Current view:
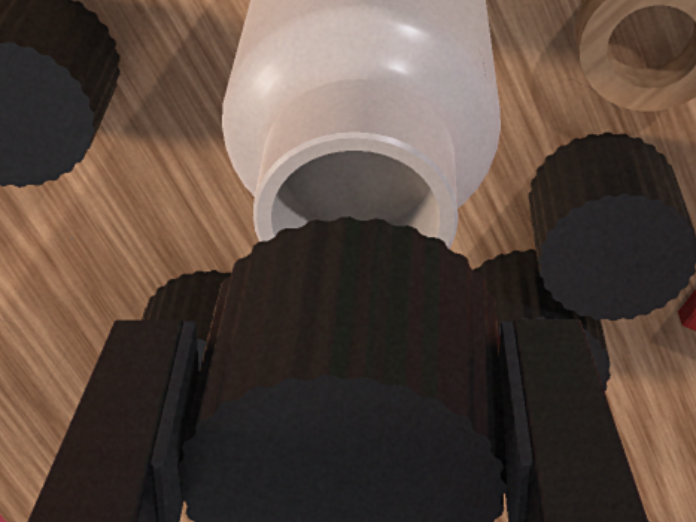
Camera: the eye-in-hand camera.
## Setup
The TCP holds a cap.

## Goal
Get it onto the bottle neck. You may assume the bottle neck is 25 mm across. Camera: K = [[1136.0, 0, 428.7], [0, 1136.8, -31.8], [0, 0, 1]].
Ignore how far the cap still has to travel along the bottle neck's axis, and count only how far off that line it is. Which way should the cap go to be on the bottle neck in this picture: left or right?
left
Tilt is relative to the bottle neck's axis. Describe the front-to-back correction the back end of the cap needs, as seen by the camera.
Leaning toward the camera
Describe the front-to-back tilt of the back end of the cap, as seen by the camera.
Leaning away from the camera
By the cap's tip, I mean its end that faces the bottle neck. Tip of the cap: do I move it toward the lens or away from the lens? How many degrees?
Away from the lens, 3.4°
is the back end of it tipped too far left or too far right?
left
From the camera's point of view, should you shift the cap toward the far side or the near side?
The near side
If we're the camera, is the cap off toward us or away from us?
away from us
